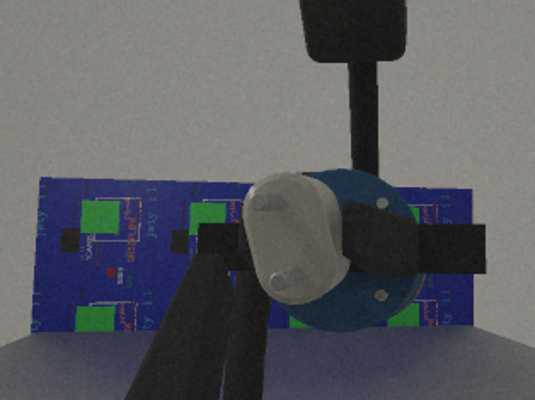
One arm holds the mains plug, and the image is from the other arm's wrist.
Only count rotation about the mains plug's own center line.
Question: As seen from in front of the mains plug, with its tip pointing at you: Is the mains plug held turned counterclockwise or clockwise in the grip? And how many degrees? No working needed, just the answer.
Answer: Counterclockwise, 14.9 deg
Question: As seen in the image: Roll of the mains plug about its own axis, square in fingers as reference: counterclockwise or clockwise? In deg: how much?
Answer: Counterclockwise, 14.9 deg
